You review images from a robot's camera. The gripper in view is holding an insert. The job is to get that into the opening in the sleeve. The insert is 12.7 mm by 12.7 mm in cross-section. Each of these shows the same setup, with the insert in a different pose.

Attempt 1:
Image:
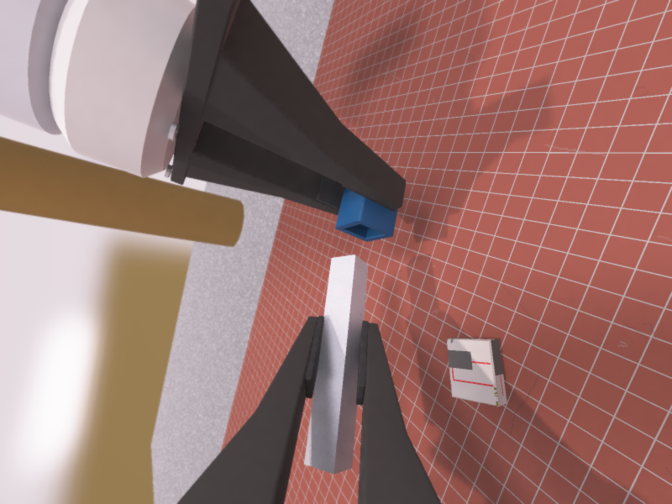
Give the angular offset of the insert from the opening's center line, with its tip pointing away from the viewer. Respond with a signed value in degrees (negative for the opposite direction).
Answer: 9.4

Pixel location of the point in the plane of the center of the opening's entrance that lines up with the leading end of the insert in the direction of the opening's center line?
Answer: x=355, y=234

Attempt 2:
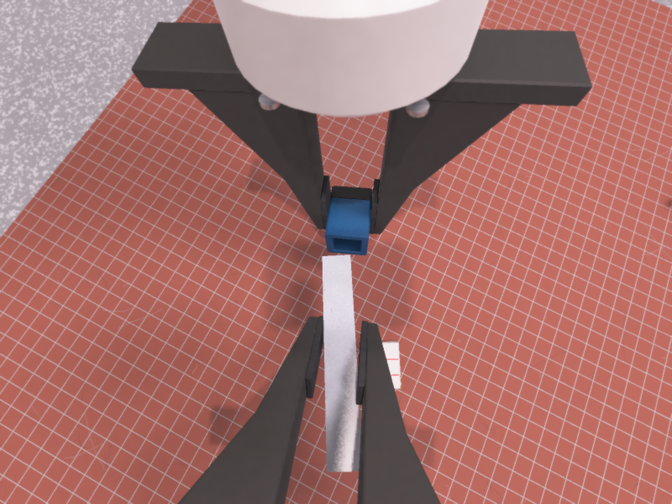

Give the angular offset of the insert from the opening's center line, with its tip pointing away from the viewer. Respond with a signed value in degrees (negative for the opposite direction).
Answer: -0.1

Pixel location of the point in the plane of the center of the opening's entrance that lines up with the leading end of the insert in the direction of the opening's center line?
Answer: x=338, y=244
